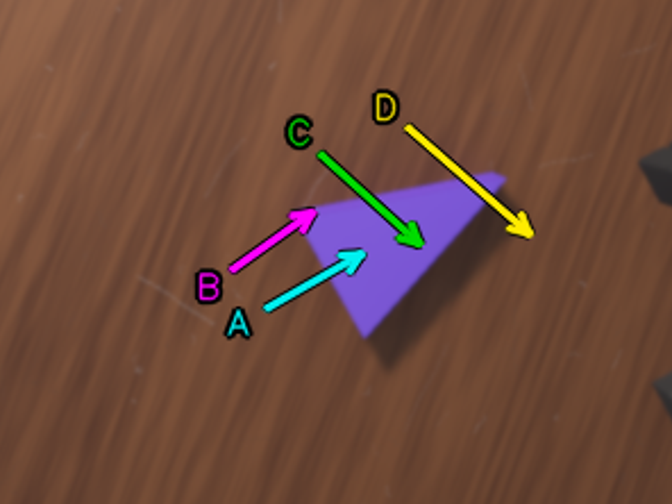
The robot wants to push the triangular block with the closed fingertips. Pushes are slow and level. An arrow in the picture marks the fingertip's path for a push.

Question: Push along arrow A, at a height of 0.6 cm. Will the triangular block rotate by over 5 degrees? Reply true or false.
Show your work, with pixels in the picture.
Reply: The push goes from [267, 308] to [361, 254].
In the picture, it goes mostly right.
The center of mass is at [385, 240].
The push's line passes through the center of mass.
Pushing right, through the center of mass, slides it with almost no turn.
Answer: false
